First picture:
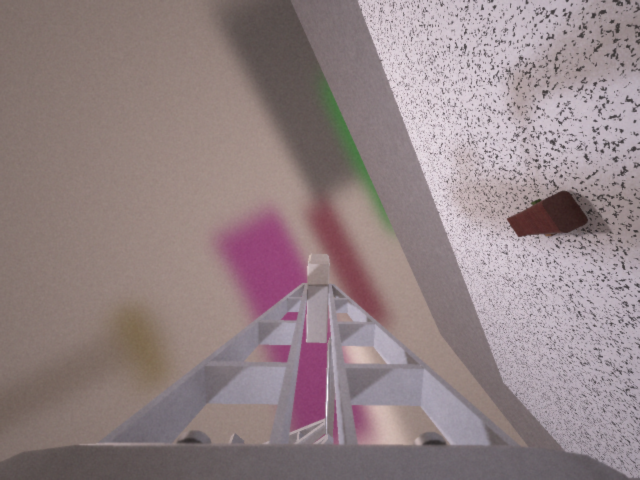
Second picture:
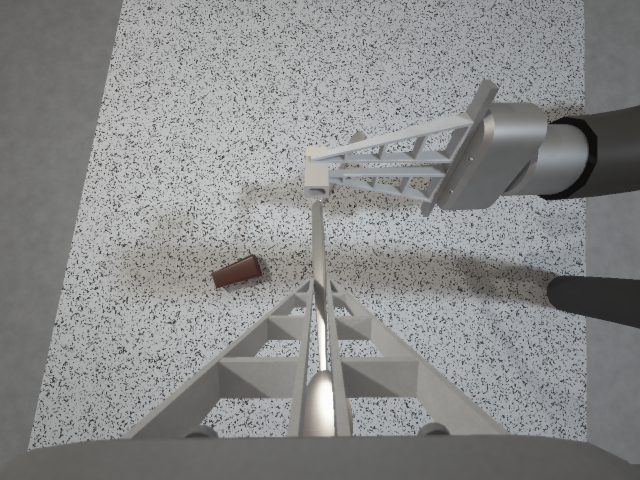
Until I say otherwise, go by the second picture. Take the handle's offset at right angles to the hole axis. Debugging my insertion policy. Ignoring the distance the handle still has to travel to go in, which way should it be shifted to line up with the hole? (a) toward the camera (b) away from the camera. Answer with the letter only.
a
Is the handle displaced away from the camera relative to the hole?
Yes
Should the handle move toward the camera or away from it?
toward
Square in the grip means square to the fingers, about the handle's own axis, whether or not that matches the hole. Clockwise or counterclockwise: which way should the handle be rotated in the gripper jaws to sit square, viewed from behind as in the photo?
Clockwise
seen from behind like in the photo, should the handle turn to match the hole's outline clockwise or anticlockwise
clockwise
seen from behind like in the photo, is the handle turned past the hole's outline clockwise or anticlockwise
anticlockwise
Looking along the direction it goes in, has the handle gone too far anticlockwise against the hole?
Yes
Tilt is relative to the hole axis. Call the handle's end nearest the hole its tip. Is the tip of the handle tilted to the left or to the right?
The tip is tilted to the left.
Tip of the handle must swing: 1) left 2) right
2
